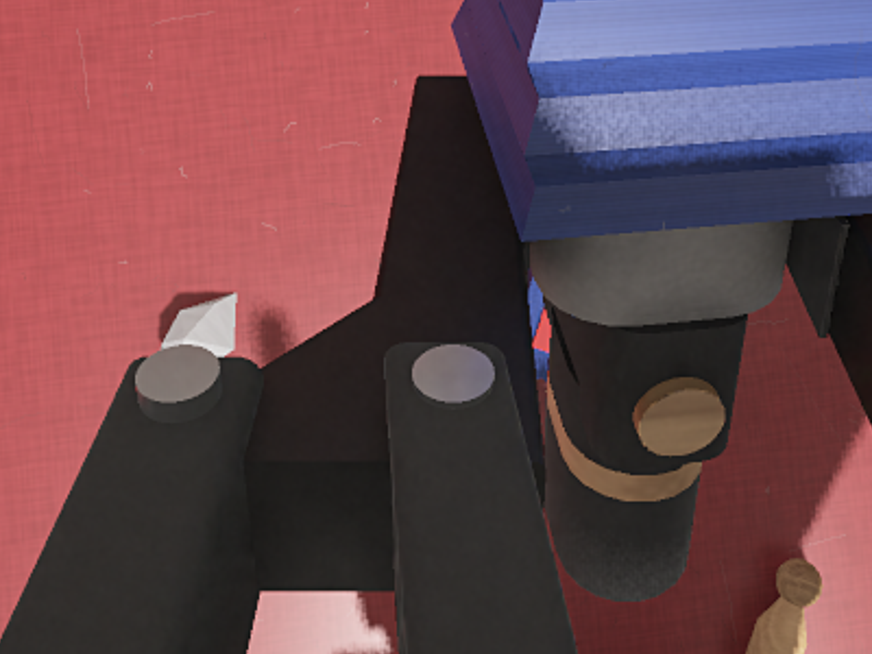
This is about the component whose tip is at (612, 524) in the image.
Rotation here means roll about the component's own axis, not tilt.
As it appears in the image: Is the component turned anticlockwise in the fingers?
Yes
